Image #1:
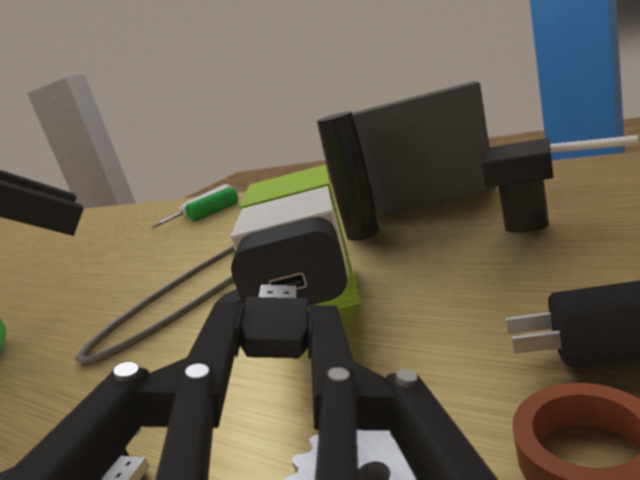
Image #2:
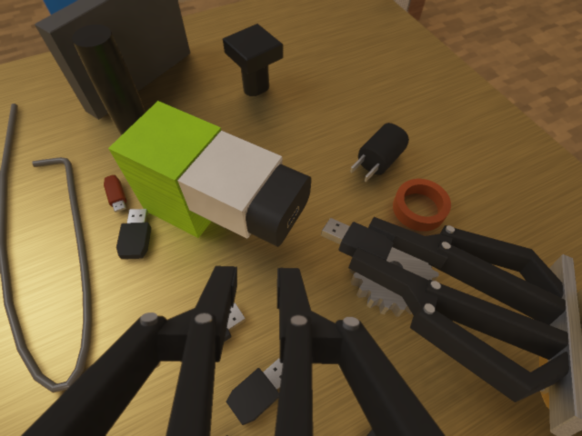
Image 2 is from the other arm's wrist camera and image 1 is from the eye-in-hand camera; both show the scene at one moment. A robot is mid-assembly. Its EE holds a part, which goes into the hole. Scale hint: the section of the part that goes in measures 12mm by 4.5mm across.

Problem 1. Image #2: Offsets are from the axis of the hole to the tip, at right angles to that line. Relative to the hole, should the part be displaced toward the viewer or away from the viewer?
Away from the viewer

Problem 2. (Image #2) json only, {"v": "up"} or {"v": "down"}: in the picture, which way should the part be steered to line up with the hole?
{"v": "down"}
